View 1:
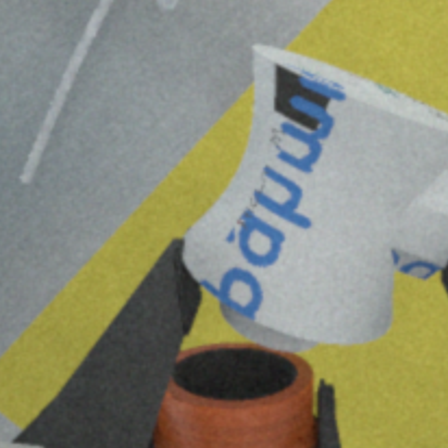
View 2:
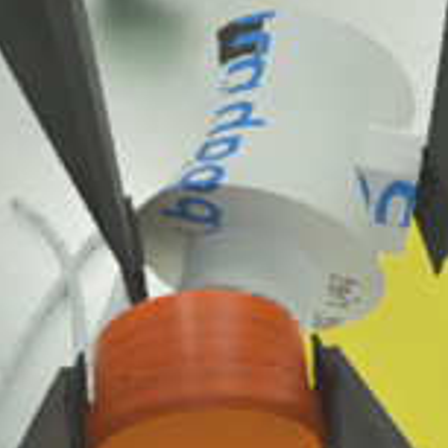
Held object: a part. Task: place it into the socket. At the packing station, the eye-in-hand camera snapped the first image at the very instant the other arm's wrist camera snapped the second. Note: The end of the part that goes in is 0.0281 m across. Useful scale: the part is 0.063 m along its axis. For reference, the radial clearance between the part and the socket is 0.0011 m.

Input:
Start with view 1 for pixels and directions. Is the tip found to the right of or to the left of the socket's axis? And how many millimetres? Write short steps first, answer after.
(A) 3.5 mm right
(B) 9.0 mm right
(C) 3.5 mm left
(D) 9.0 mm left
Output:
Tip at (269, 320), socket at (234, 371)
Gap along the axis ≈ 11.8 mm
Pushed straight in, it lands at (269, 361)
Its miss has a component of 35.6 px right
Scale that way ≈ 3.95 px/mm
Offset = 35.6 / 3.95 = 9.0 mm
Answer: B
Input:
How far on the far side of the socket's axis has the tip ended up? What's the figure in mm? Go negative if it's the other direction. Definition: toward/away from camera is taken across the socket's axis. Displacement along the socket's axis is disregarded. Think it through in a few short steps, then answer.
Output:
View 1: tip at (269, 320), socket at (234, 371)
View 2: tip at (238, 319), socket at (198, 352)
Let g be the gap along the axis, d the offset away from view 1's camera, and s the offset to the right in view 1
s ≈ 9.0 mm
In view 1 it looks 13.2 mm out along the axis: 0.9 g + 0.44 d - 0.01 s = 13.2
In view 2 it looks 6.1 mm out along the axis: 0.83 g - 0.55 d - 0.03 s = 6.1
Solving: g = 11.8 mm, d = 6.2 mm
Answer: 6.2
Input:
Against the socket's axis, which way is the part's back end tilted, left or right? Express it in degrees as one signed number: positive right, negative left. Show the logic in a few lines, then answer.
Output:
Tip at (269, 320)
50 mm back along its center line: (344, 142)
If it were straight, that would be at (269, 124)
The difference has a component of 72.8 px right
At about 4.21 px/mm, that's 72.8 / 4.21 = 17.3 mm
Its back end leans asin(17.3 / 50) = 20° that way, so its tip points left
Answer: 20
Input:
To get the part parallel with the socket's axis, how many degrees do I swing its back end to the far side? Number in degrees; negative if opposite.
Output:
10
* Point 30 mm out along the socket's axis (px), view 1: (232, 259)
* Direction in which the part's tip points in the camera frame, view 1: [-0.35, 0.93, 0.13]
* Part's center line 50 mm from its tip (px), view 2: (292, 136)
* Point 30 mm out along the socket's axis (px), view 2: (189, 235)
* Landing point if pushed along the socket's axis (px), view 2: (244, 367)
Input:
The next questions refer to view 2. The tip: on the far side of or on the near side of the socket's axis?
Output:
Far side
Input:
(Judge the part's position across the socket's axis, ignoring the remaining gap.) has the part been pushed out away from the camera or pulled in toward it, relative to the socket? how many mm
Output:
pushed out away from the camera, 7.0 mm
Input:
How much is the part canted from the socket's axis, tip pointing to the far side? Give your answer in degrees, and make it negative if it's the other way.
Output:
8
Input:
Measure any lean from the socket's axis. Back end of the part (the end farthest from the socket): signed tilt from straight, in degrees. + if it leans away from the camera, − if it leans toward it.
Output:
-8°
